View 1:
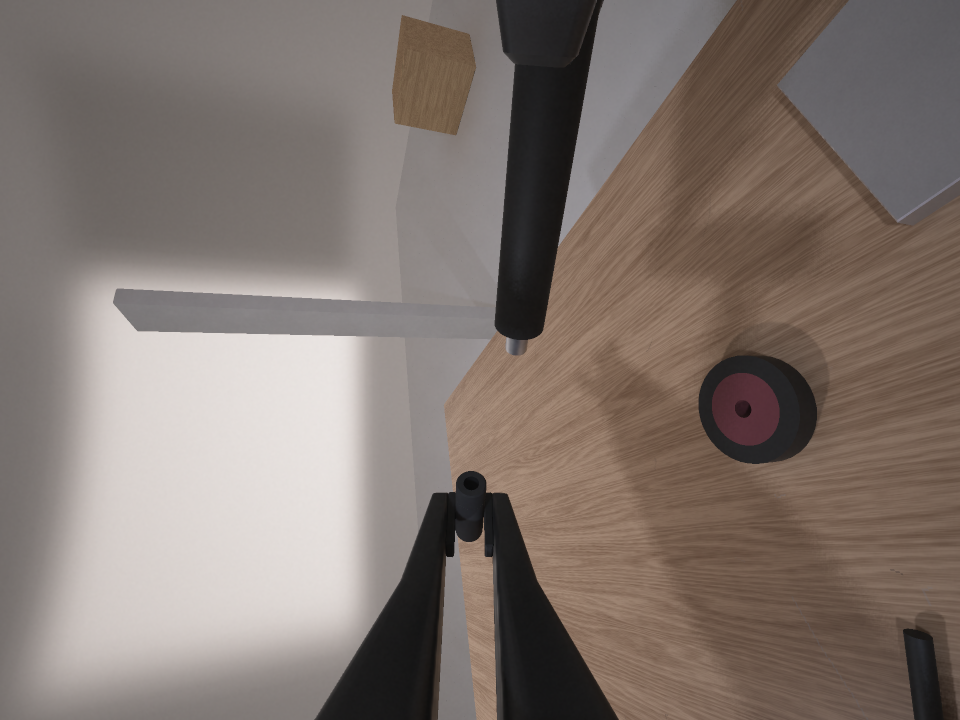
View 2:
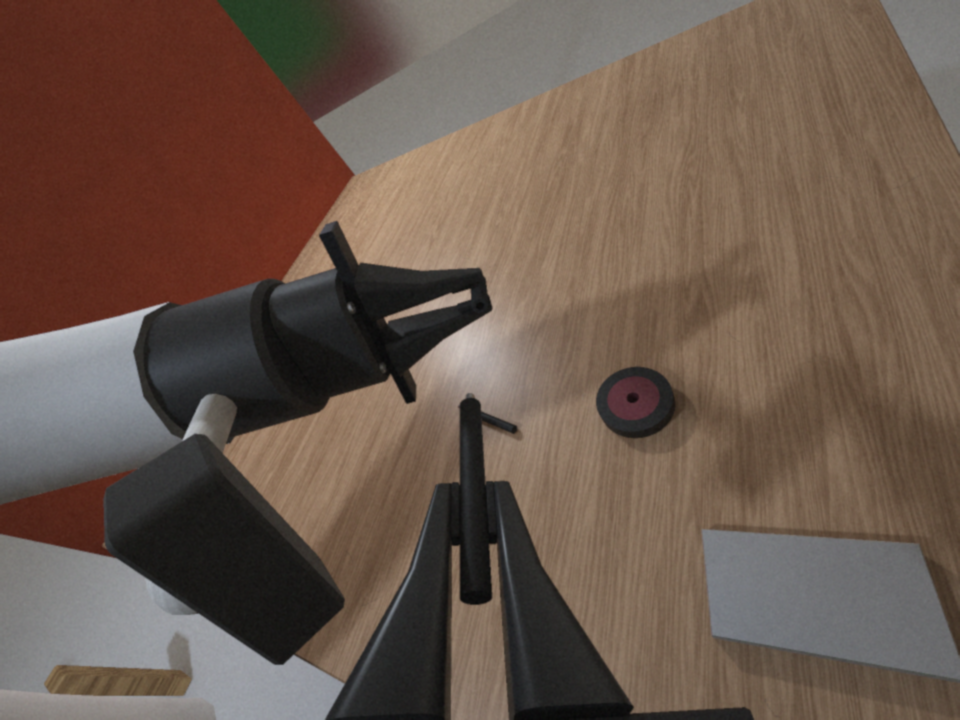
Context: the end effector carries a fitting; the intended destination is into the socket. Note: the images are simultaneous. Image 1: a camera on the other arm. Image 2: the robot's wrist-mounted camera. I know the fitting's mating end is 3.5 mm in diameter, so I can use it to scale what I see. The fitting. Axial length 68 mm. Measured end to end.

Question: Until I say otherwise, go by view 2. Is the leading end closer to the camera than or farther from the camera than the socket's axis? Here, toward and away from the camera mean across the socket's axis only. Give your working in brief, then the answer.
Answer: View 2: leading end at [469, 396], socket at [480, 305]
View 1: leading end at [515, 349], socket at [471, 483]
Let g be the gap along the axis, d the offset away from view 2's camera, and s the offset to the right in view 2
s ≈ -6.1 mm
In view 2 it looks 32.0 mm out along the axis: 0.5 g + 0.86 d + 0.03 s = 32.0
In view 1 it looks 21.2 mm out along the axis: 0.54 g - 0.16 d + 0.83 s = 21.2
Solving: g = 50.9 mm, d = 7.8 mm
Answer: Farther

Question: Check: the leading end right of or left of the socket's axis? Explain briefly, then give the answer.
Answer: Leading end at [469, 396], socket at [480, 305]
Gap along the axis ≈ 51.0 mm
Pushed straight in, it lands at [467, 320]
Its miss has a component of 13.5 px left
Scale that way ≈ 2.2 px/mm
Offset = 13.5 / 2.2 = 6.1 mm
Answer: Left
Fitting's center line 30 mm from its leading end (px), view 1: [541, 146]
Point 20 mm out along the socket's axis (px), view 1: [473, 433]
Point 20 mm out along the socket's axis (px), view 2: [482, 330]
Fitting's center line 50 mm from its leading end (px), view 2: [473, 524]
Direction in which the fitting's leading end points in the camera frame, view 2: [-0.04, -0.61, 0.79]
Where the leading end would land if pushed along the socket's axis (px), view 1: [495, 511]

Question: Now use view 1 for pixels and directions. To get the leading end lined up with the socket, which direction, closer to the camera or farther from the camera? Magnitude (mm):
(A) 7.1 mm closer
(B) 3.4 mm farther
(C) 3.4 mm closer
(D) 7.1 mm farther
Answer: D
